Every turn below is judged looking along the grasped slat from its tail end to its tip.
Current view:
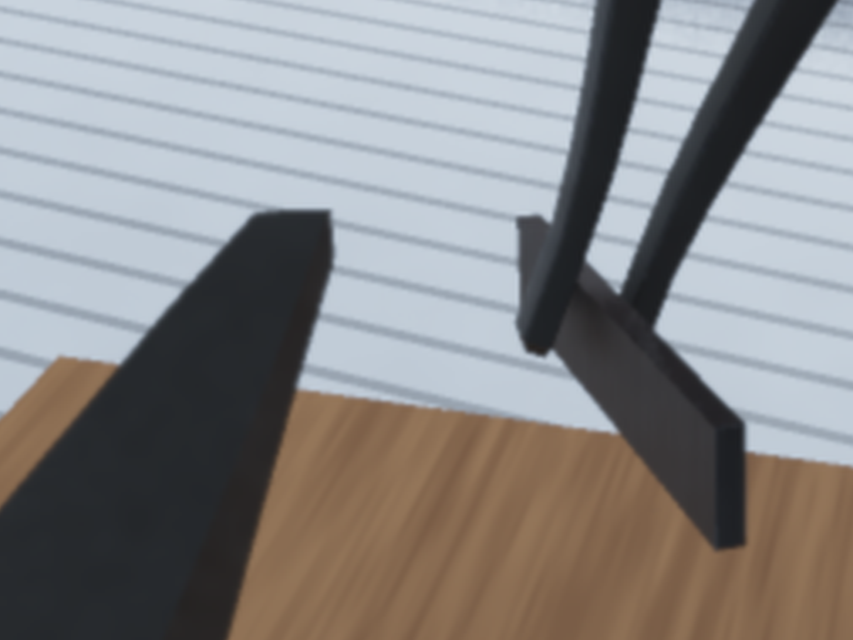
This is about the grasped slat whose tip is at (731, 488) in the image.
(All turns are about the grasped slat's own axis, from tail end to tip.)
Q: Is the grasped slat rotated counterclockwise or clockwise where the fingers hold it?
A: Clockwise
